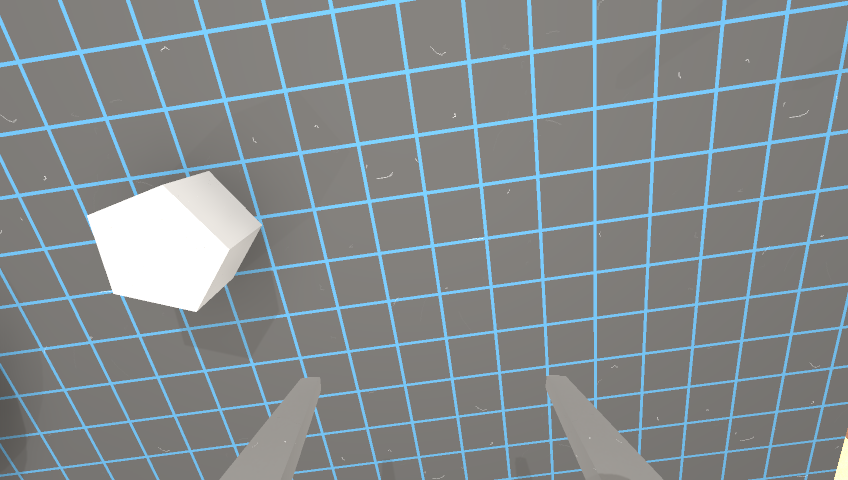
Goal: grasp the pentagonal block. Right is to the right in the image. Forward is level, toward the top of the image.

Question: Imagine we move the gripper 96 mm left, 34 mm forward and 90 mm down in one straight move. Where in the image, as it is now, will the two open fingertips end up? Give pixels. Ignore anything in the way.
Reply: (167, 210) and (310, 210)

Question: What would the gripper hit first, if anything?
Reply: The pentagonal block

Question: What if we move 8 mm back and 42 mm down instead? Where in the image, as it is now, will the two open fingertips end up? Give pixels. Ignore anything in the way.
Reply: (345, 333) and (513, 332)

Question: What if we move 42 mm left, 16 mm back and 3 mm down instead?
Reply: (201, 418) and (416, 416)

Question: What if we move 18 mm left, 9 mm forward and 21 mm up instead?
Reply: (227, 410) and (505, 407)

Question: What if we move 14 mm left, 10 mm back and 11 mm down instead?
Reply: (291, 385) and (495, 384)
